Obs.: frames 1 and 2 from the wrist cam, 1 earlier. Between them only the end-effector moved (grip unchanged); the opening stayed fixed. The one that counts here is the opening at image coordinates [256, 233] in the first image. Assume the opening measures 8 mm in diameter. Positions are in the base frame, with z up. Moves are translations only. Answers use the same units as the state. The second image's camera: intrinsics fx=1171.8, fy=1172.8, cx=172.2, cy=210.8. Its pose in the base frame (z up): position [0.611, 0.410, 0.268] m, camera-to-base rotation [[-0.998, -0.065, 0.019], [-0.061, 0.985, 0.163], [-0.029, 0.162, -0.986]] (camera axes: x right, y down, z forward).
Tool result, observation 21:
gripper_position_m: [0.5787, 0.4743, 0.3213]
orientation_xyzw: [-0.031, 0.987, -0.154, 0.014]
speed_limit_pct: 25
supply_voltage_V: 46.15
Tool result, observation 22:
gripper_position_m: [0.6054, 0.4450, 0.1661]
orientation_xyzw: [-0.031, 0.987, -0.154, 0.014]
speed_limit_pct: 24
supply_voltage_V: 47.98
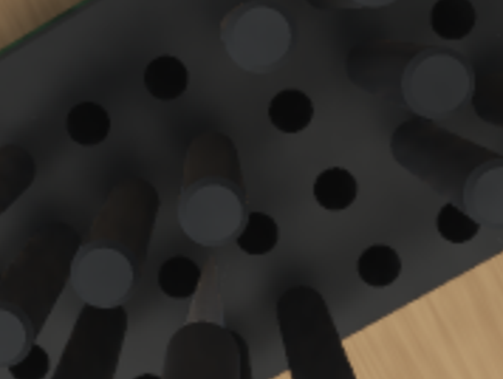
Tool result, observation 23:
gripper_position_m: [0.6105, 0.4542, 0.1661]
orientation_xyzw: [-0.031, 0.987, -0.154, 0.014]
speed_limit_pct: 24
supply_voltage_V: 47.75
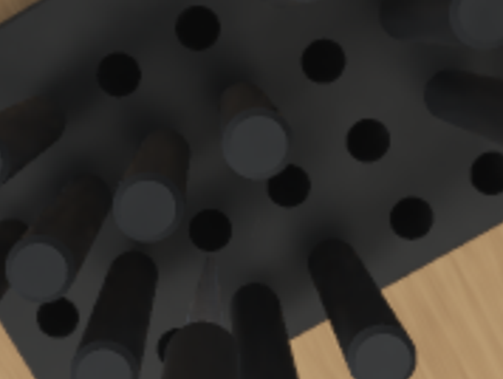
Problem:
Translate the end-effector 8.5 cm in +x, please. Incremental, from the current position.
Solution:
[0.0850, 0.0000, 0.0000]

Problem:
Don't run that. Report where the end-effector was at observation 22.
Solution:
[0.6054, 0.4450, 0.1661]

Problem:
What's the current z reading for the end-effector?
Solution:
0.1661

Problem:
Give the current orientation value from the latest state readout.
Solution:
[-0.031, 0.987, -0.154, 0.014]
